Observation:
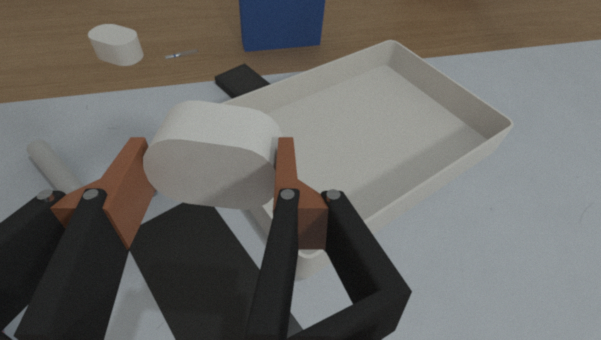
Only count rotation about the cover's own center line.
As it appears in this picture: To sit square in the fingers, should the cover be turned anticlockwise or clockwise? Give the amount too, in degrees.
anticlockwise, 9°
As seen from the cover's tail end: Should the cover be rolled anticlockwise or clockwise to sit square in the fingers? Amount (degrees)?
anticlockwise, 9°
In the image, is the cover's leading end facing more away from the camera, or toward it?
away
